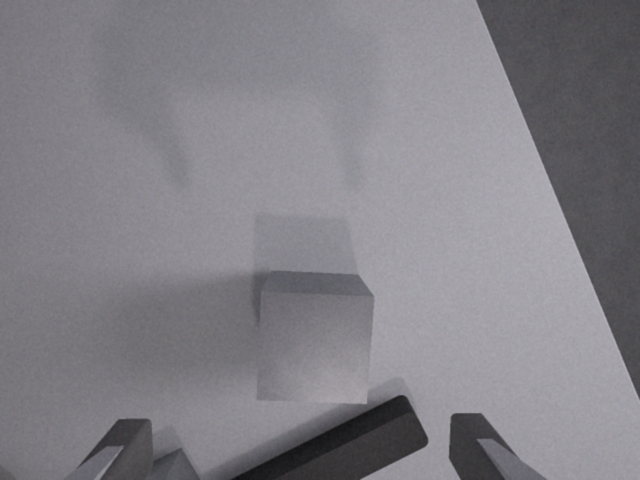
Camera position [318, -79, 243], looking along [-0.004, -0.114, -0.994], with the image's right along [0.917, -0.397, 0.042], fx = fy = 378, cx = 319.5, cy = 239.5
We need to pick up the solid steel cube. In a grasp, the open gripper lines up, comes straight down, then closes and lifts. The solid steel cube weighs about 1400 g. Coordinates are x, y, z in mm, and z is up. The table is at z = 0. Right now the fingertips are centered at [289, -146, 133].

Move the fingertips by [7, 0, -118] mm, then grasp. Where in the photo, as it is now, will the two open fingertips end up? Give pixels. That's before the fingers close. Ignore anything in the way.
[239, 315] and [386, 314]

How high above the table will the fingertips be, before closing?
16 mm

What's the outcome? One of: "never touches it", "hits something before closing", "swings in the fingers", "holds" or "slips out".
holds

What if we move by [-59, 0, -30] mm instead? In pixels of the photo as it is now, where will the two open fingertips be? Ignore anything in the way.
[43, 453] and [282, 448]
